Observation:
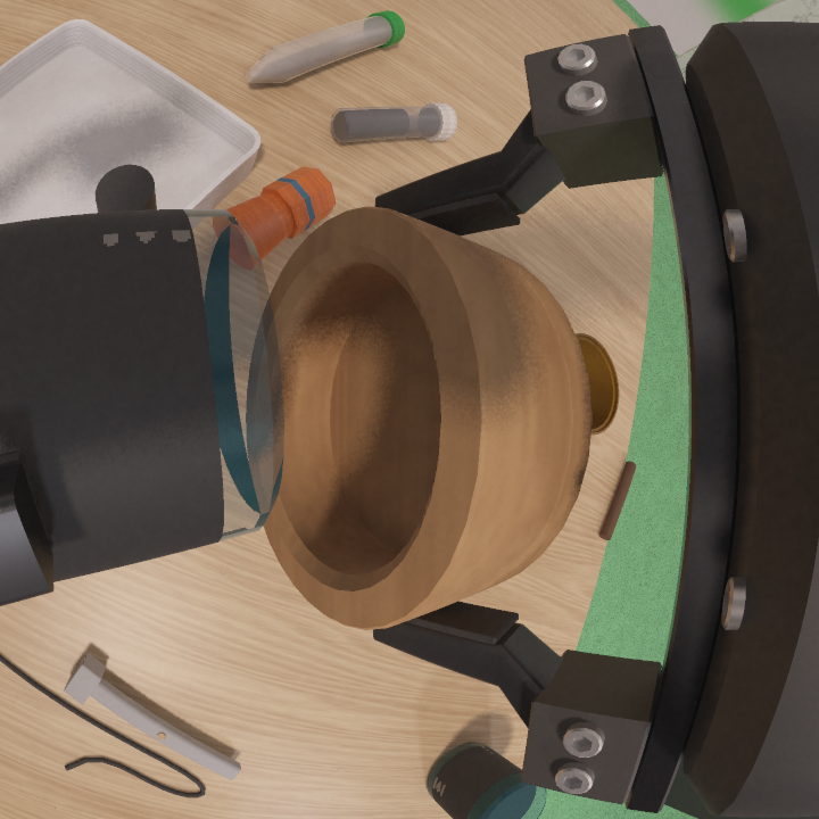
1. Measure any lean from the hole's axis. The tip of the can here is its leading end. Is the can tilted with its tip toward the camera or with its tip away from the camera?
It's tilted 4° with its tip toward the camera.
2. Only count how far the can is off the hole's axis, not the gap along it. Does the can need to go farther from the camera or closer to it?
Closer to the camera, by 3.7 mm.
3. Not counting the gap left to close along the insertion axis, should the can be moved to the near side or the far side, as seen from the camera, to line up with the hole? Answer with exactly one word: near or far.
near
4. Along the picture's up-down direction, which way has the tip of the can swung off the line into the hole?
Upward
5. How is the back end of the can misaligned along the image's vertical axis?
Tilted down
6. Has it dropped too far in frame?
No
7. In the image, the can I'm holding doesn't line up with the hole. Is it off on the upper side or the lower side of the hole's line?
upper
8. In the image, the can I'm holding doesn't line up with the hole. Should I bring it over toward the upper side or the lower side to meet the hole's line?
lower
